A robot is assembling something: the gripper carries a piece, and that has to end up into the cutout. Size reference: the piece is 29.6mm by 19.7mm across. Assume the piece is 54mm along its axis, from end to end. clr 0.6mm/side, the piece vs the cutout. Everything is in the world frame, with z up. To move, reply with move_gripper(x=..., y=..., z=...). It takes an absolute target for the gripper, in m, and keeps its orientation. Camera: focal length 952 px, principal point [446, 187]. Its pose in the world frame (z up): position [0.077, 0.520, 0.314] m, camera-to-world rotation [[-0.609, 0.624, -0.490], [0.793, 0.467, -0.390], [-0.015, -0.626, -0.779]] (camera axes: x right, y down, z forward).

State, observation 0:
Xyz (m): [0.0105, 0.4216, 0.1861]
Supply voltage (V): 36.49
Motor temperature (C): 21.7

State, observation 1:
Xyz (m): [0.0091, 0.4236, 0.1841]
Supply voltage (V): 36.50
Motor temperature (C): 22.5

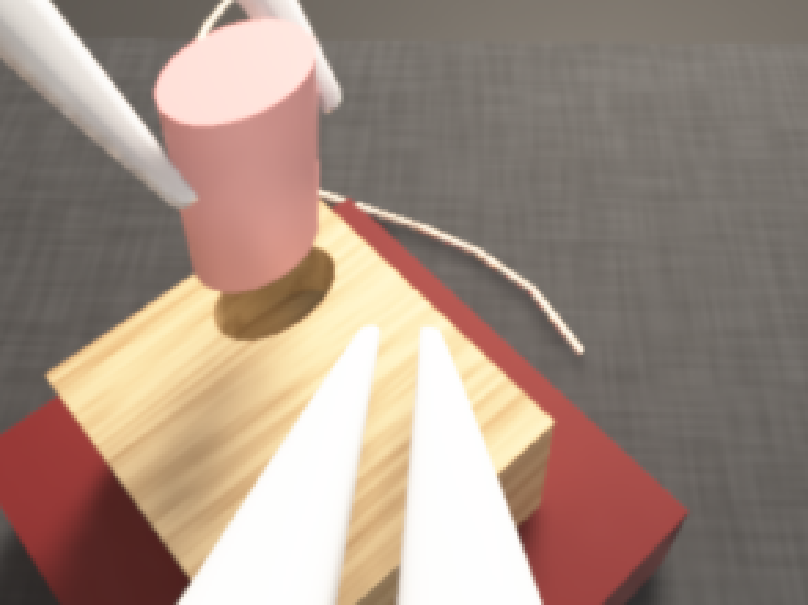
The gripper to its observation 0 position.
move_gripper(x=0.0105, y=0.4216, z=0.1861)
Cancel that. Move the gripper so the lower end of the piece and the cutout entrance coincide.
move_gripper(x=0.0088, y=0.4247, z=0.1658)
